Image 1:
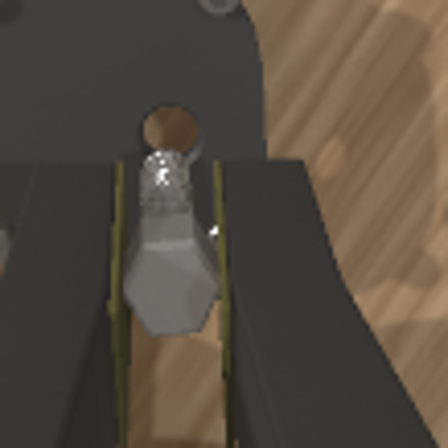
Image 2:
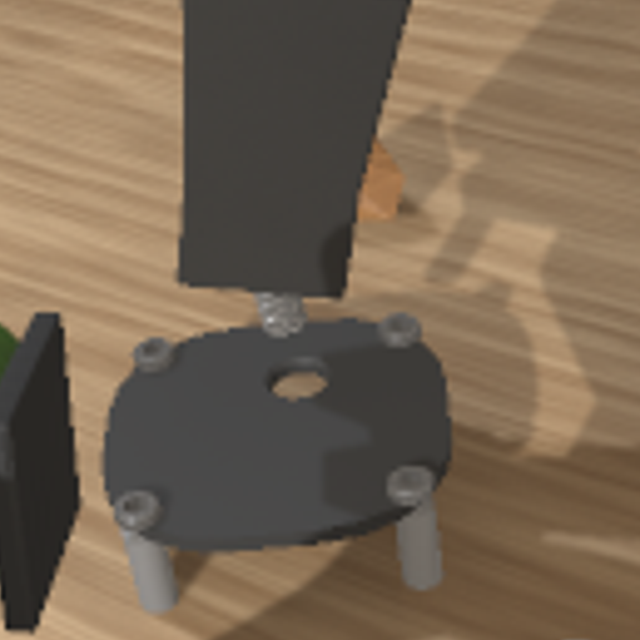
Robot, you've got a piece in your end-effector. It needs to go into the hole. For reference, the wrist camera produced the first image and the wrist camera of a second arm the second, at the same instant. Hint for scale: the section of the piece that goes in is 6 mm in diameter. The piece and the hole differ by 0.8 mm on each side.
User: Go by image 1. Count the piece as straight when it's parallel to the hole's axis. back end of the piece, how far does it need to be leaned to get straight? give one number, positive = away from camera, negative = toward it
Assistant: +5°
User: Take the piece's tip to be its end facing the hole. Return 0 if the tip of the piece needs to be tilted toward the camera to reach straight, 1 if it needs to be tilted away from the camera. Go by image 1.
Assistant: 0
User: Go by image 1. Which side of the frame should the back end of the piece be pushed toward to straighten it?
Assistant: Left
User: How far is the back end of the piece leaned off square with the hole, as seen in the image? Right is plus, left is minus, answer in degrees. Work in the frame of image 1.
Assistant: 2°
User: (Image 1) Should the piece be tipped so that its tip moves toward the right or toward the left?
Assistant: Its tip should move toward the right.
